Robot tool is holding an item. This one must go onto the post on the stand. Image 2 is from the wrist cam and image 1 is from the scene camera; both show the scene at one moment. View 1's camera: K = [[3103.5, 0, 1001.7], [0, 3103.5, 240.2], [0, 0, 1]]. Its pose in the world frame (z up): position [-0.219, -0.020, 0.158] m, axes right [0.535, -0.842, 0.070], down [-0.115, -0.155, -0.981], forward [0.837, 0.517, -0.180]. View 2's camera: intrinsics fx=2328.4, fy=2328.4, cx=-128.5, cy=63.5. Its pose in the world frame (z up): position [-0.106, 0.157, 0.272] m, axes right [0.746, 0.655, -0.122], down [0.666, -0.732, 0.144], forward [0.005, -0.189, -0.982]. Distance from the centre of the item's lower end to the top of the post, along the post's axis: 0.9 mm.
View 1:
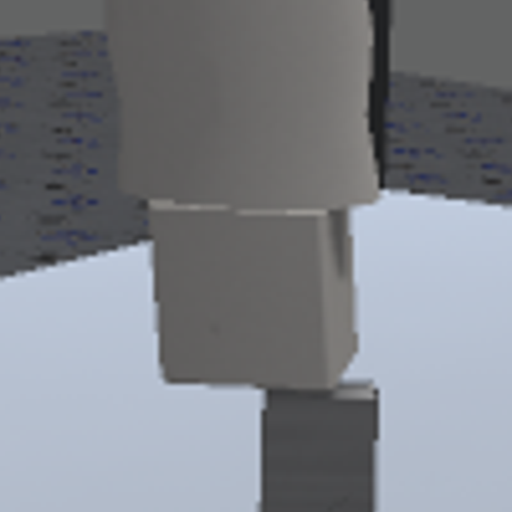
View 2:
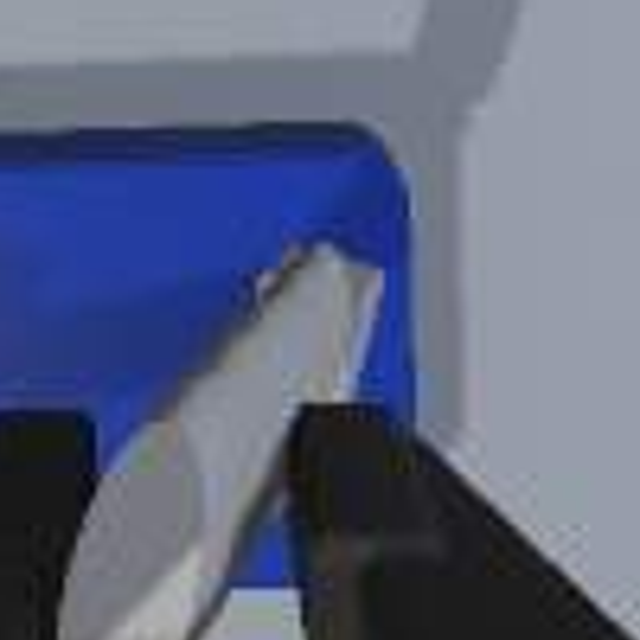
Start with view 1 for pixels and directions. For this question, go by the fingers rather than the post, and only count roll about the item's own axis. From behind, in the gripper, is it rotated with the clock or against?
with
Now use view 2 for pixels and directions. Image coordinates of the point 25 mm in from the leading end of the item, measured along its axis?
(264, 409)
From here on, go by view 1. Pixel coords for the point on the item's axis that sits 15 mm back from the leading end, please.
(247, 164)
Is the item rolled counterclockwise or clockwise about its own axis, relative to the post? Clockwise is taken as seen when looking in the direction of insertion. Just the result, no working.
Clockwise
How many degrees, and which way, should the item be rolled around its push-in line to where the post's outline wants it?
15° counterclockwise.
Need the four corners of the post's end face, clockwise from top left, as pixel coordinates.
(270, 379), (372, 381), (372, 387), (269, 385)
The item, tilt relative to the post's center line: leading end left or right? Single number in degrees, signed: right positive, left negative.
5
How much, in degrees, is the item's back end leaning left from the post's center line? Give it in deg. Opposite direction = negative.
5
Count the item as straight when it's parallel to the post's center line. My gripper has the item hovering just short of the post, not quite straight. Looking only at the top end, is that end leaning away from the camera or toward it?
Toward the camera.
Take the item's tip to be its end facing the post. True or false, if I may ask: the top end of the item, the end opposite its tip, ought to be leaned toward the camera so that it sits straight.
False
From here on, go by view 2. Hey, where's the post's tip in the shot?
(315, 388)
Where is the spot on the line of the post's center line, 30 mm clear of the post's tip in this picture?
(348, 529)
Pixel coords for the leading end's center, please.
(317, 336)
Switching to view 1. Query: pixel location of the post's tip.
(321, 383)
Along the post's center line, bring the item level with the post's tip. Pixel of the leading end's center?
(260, 381)
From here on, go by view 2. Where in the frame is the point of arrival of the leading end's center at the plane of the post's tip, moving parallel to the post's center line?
(317, 333)
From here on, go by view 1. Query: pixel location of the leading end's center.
(260, 368)
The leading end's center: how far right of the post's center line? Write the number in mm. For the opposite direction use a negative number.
-4.1
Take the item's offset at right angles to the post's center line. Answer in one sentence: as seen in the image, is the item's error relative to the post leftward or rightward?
Its error is leftward.
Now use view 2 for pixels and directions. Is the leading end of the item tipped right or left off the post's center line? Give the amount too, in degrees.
10 degrees right
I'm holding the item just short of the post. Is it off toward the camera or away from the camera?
It's off toward the camera.
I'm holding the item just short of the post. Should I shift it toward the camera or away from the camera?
I should shift it away from the camera.
